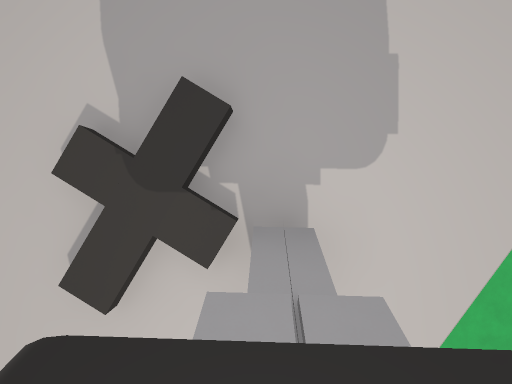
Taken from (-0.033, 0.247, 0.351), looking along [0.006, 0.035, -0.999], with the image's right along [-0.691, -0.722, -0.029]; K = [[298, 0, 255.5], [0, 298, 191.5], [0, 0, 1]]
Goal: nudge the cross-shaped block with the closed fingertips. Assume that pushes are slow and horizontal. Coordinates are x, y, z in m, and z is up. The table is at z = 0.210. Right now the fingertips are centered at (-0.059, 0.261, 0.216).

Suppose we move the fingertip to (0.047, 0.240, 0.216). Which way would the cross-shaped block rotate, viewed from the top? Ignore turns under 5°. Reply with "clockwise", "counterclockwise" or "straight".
counterclockwise

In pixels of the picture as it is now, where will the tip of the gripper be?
(153, 48)

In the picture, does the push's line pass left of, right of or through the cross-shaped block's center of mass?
Right of it
